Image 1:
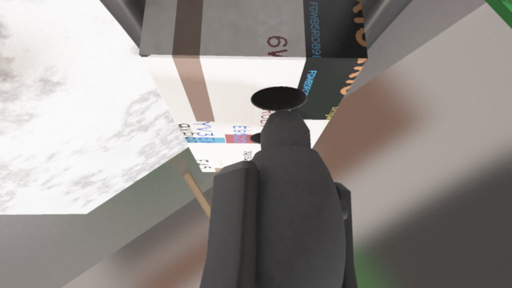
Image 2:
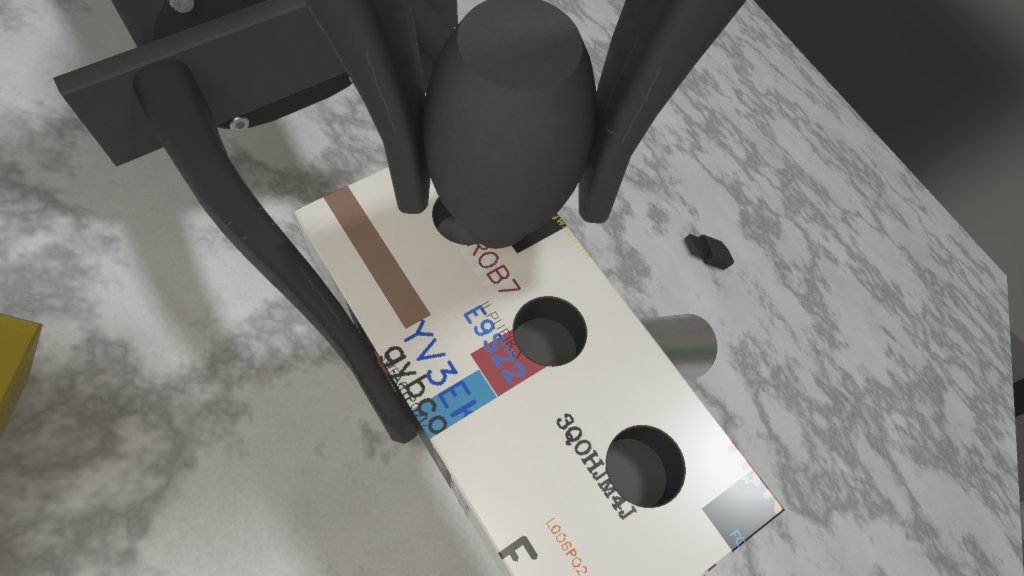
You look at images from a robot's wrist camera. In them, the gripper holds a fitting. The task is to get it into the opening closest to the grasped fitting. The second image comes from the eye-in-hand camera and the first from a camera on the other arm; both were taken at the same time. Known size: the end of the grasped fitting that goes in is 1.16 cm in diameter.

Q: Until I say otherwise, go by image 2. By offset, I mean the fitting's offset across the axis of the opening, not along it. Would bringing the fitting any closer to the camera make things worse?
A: Yes
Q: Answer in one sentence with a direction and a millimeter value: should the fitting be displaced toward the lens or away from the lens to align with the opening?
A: It should be displaced 3.6 mm away from the lens.
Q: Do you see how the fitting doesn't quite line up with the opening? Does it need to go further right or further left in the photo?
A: It needs to go further left.
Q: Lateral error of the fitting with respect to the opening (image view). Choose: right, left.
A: Right
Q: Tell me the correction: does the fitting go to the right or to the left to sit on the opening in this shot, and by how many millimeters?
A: To the left, 5.0 millimeters
